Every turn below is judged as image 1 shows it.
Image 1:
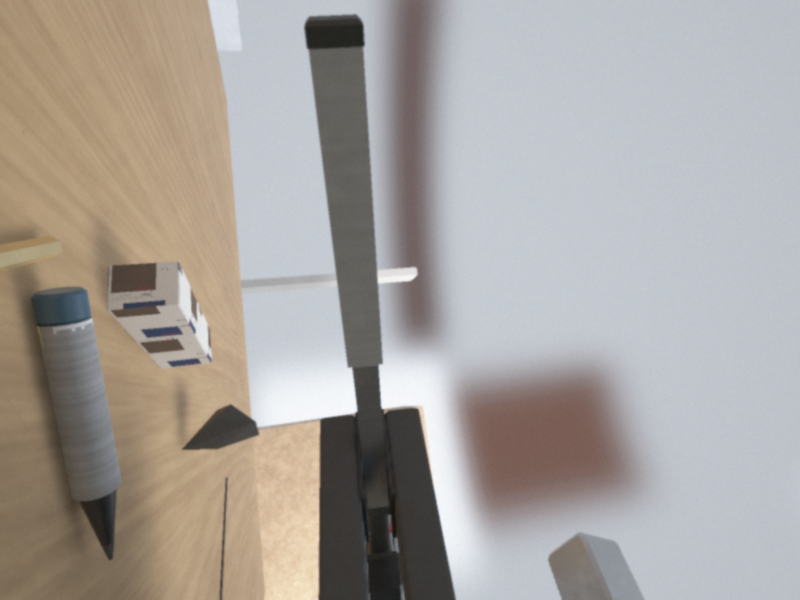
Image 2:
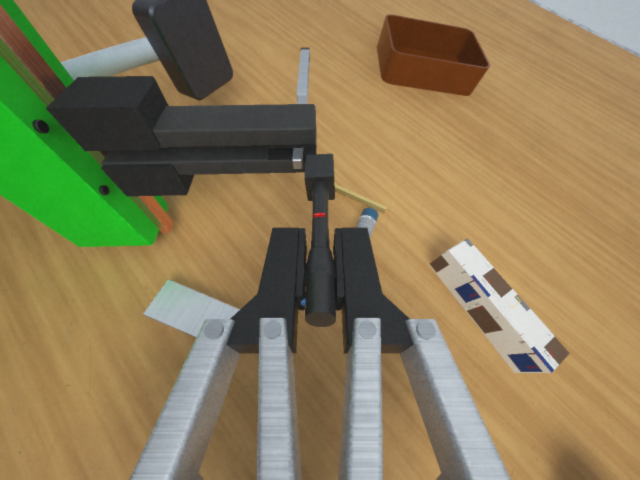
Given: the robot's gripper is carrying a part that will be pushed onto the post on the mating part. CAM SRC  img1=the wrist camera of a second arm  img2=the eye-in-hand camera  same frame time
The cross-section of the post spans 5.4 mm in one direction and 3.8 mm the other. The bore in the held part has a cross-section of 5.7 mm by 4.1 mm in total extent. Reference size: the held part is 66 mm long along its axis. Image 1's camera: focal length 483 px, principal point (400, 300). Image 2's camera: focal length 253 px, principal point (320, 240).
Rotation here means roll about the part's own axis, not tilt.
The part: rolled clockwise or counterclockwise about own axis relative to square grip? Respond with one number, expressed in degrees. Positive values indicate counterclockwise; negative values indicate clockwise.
-4
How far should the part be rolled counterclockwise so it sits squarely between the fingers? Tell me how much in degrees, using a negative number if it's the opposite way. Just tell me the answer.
4
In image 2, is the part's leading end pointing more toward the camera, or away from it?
Away
